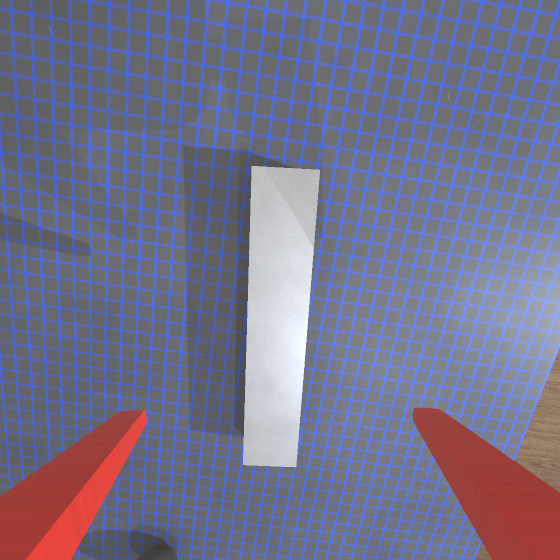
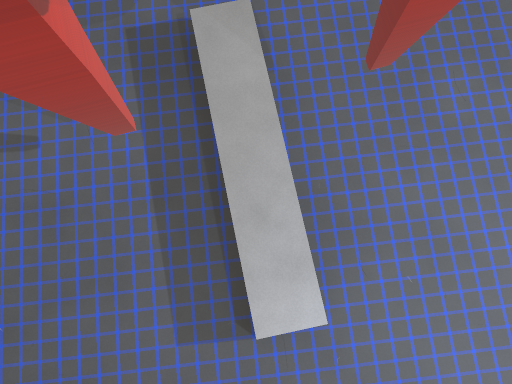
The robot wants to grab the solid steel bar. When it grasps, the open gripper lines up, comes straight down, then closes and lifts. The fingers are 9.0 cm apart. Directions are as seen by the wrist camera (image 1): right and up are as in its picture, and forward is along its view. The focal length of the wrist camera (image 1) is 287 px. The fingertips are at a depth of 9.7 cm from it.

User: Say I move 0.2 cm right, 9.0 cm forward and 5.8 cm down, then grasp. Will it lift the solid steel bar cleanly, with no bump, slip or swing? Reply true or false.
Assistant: false
